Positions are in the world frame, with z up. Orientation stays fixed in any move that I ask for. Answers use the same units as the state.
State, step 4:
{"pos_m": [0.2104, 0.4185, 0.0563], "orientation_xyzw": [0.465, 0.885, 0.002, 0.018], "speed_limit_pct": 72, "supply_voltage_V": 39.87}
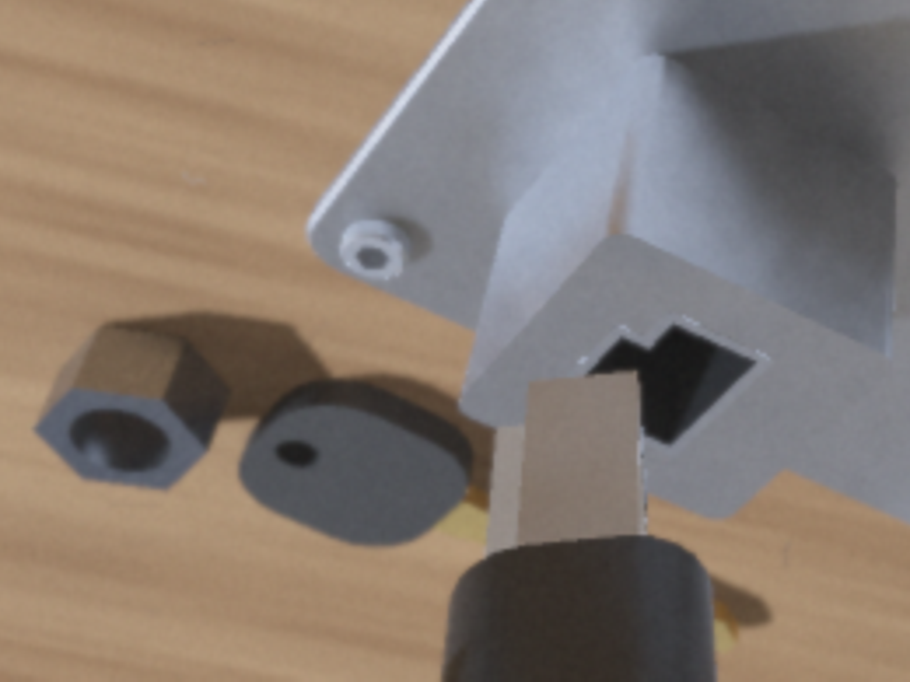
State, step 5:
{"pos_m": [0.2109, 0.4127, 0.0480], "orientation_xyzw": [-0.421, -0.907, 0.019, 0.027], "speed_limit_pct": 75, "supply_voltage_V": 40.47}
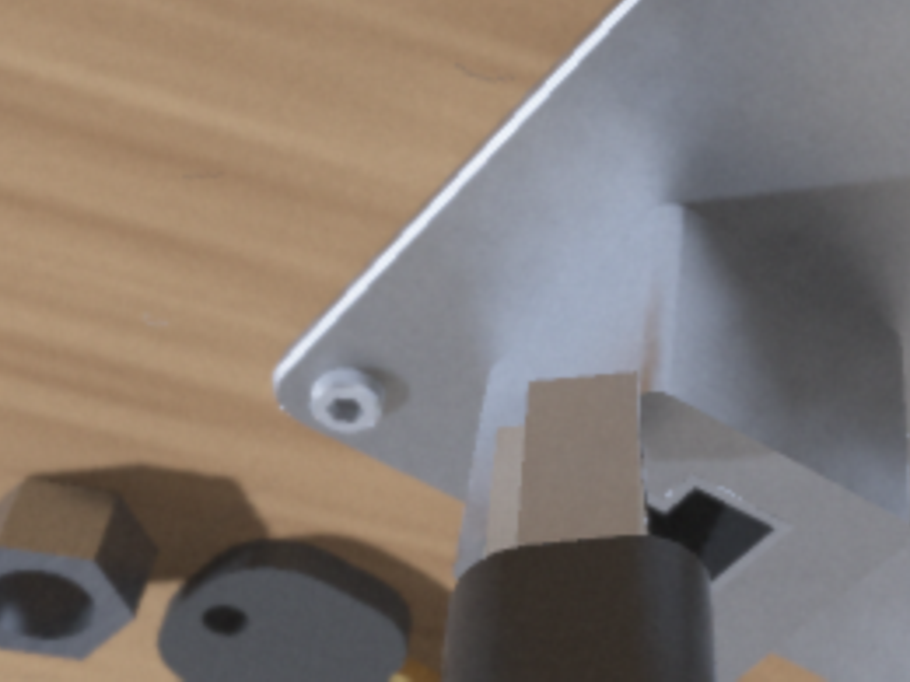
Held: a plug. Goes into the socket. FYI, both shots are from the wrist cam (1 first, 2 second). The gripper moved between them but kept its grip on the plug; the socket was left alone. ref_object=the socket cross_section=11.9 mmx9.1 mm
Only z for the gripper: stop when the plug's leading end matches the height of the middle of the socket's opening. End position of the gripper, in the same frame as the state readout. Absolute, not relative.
[0.2109, 0.4127, 0.0448]

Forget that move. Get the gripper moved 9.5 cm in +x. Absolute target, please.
[0.3059, 0.4127, 0.0480]

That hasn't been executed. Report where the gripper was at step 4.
[0.2104, 0.4185, 0.0563]
